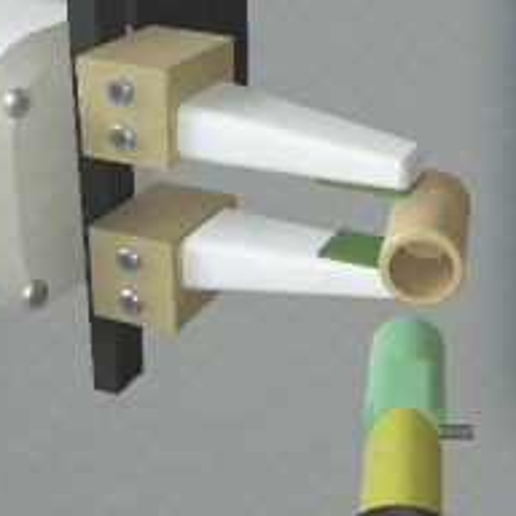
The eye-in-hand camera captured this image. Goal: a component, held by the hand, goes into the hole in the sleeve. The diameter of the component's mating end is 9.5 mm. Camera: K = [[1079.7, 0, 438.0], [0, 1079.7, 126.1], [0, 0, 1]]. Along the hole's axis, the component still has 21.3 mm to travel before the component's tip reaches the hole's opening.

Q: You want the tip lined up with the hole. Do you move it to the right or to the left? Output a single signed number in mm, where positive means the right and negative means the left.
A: 0.0
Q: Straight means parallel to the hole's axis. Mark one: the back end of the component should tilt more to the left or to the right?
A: left
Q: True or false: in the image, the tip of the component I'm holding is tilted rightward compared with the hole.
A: False
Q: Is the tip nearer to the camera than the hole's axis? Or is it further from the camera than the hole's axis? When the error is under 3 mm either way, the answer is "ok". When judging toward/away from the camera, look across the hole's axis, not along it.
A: ok
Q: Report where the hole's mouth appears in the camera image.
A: x=421, y=269
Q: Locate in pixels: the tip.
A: x=408, y=346
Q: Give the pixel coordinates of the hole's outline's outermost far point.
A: x=416, y=298
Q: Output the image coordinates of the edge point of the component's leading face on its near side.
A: x=413, y=316
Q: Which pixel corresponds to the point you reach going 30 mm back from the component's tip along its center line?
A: x=401, y=502
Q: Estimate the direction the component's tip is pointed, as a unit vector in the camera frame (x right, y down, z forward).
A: [0.00, -0.35, 0.94]
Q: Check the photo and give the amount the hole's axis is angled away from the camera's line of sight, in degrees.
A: 28 degrees
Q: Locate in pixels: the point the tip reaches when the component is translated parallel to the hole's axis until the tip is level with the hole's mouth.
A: x=421, y=270
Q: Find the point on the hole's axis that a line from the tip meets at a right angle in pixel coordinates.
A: x=408, y=345
